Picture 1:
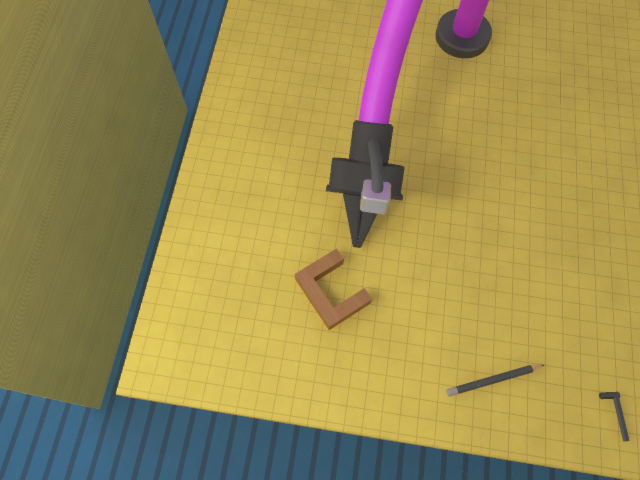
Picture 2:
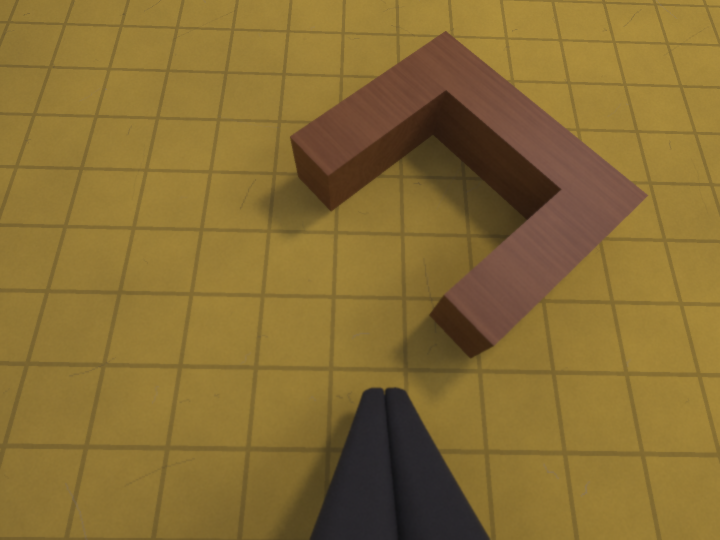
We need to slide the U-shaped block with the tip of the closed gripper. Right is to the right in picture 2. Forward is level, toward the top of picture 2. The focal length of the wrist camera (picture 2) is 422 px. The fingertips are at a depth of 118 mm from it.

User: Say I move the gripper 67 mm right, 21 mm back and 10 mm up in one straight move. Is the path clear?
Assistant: Yes.

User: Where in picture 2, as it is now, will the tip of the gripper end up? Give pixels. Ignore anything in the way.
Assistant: (664, 478)

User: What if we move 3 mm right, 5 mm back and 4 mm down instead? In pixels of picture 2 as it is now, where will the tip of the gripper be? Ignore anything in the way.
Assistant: (393, 413)
